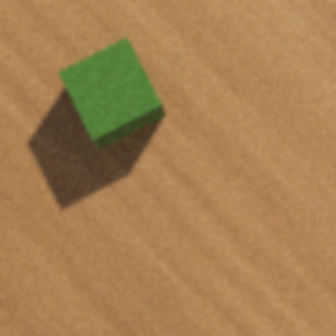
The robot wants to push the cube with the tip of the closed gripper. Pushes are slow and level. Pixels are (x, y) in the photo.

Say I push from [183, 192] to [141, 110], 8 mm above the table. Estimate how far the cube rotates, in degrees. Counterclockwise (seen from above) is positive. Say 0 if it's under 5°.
42
